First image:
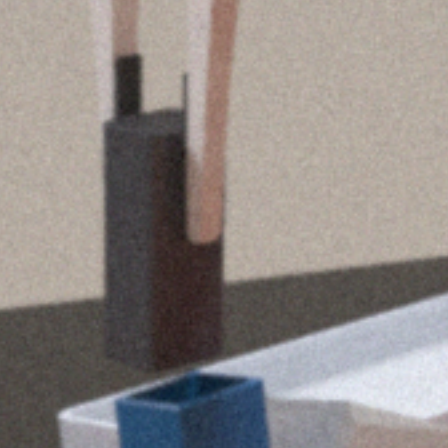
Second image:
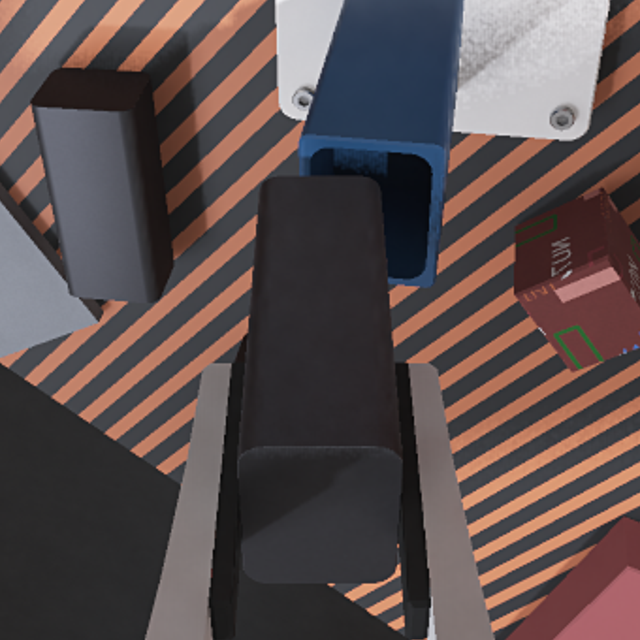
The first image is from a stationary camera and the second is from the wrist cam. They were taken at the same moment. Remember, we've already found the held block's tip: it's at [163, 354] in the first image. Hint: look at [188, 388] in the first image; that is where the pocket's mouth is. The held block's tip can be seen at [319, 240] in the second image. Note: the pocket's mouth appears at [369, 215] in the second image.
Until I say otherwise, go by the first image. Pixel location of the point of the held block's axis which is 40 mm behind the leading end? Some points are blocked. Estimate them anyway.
[164, 167]
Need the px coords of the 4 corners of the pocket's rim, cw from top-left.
[120, 397], [195, 372], [255, 379], [181, 405]
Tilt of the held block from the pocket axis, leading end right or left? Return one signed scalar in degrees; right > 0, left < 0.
-7
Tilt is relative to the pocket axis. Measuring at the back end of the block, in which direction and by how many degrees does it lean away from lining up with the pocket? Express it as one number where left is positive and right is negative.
-7°
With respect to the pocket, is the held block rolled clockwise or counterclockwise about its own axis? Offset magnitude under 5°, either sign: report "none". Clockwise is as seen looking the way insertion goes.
none
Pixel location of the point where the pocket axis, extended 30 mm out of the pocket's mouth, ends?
[172, 246]
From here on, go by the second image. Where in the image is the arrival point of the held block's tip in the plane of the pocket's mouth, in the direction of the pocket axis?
[327, 212]
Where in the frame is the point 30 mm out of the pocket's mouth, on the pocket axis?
[340, 356]
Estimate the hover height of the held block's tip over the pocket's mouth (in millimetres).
6.9 mm
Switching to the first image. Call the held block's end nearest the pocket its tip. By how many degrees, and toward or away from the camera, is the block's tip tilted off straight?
6 degrees, away from the camera.
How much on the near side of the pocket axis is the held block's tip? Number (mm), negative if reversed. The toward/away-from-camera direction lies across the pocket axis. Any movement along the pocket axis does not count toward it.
-4.4
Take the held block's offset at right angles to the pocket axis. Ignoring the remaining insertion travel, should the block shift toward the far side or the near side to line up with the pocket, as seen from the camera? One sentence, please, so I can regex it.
It should shift toward the near side.
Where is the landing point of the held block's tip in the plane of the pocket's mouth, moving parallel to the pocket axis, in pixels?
[167, 386]
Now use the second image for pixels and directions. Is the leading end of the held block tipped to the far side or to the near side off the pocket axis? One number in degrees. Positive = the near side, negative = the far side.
-2
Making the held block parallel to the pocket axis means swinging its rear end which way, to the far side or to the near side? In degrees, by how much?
far side, 2°
